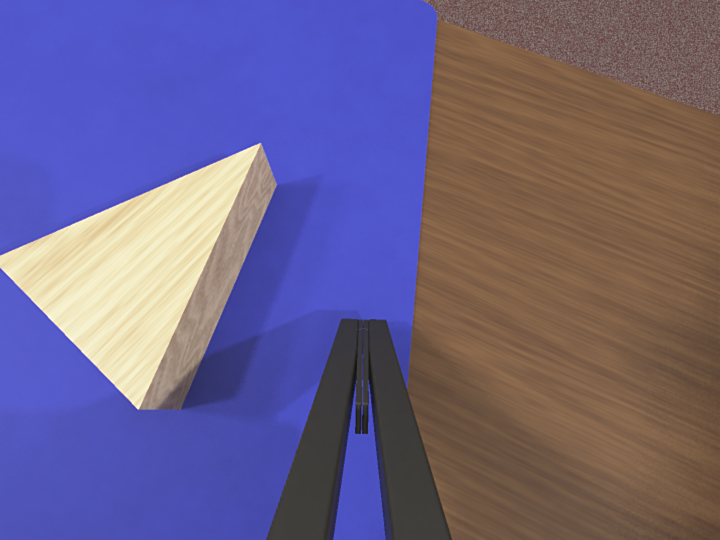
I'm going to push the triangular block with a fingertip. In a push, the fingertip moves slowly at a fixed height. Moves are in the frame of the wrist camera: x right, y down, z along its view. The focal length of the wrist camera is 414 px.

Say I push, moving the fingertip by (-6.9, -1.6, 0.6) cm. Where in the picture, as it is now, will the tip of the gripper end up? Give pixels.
(177, 286)

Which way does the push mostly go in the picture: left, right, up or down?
left

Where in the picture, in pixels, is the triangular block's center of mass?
(155, 274)

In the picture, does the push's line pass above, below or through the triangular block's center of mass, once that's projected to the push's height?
Through it

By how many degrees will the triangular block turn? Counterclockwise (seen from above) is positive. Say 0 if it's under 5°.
0
